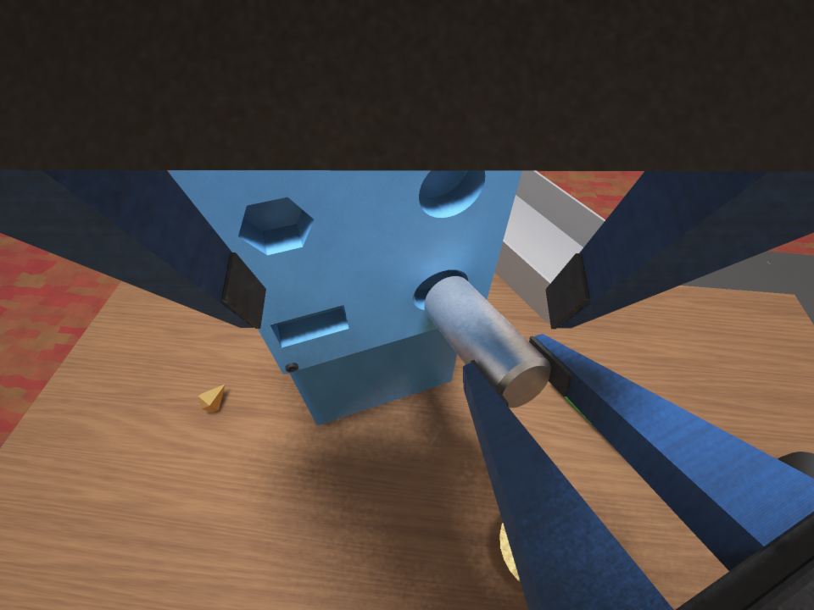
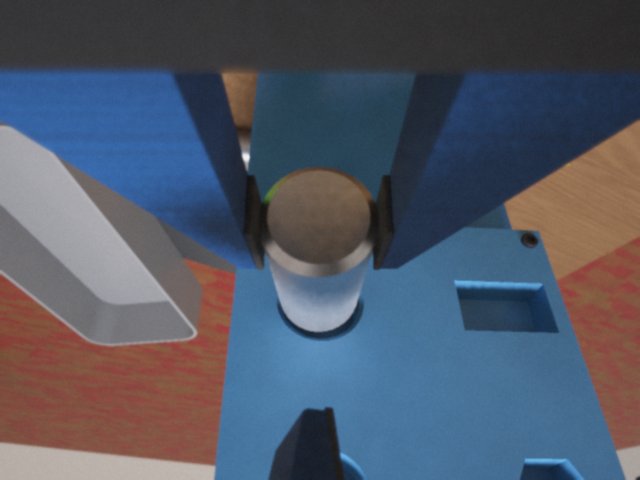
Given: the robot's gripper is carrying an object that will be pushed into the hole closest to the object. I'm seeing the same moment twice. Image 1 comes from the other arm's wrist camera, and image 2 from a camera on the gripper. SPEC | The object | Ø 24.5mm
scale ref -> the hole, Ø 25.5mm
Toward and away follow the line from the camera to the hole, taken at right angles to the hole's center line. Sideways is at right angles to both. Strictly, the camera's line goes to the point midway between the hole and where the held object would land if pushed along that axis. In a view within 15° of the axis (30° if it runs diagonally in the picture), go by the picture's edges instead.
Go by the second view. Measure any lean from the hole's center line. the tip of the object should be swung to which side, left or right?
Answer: left
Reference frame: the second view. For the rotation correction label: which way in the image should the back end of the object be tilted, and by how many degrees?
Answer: Right, 2°
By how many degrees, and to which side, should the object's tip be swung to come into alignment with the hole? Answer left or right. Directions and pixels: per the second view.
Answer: 2 degrees, left
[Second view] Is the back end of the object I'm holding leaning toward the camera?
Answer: Yes.
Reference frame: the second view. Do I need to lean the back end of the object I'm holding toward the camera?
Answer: No.
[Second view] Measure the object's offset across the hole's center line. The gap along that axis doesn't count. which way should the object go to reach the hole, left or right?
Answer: right
